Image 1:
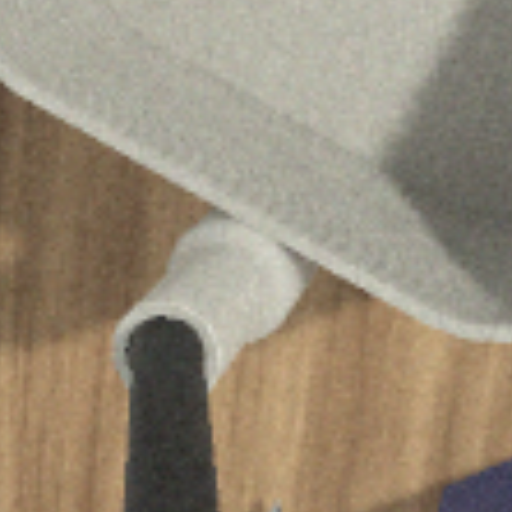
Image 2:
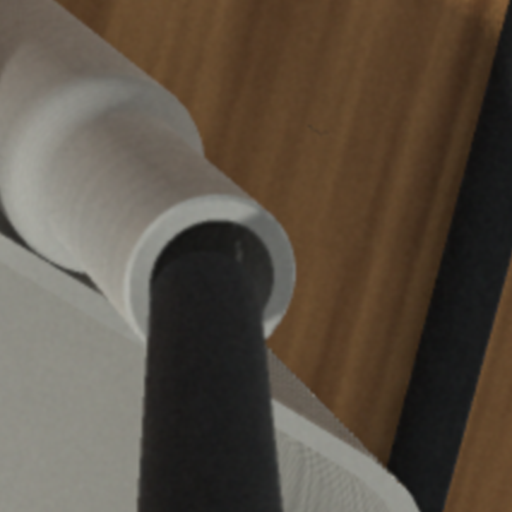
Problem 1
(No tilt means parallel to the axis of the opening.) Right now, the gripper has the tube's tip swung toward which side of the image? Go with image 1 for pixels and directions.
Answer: Left
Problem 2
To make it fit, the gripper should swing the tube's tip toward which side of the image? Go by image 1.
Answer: Right
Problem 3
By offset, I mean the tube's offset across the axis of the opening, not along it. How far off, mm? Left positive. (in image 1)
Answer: -1 mm
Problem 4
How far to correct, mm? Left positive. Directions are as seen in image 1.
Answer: 1 mm
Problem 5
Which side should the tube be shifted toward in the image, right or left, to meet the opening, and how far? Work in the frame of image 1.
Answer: Left, 1 mm
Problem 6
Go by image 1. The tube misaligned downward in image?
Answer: No
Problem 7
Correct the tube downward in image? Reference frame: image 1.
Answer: Yes
